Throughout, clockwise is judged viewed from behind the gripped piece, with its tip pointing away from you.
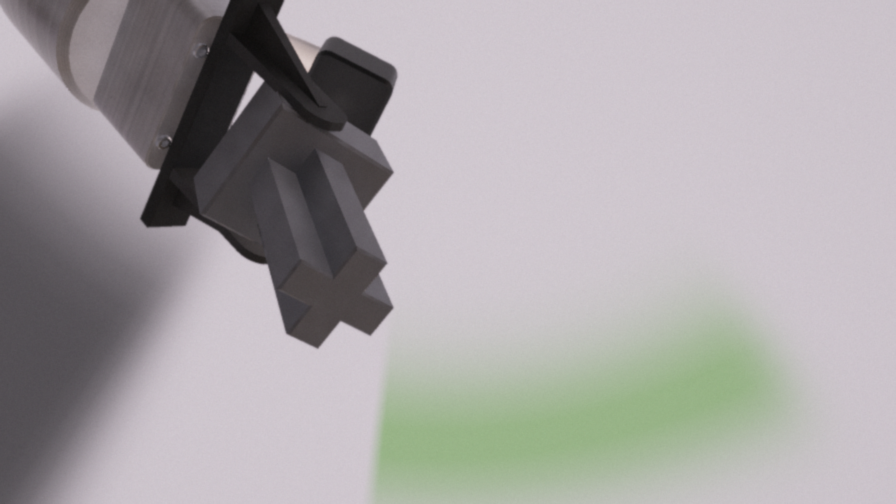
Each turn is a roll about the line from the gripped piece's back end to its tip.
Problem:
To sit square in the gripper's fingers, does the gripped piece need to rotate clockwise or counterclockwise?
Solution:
clockwise

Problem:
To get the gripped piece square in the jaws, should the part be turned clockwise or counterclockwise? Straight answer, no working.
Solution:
clockwise
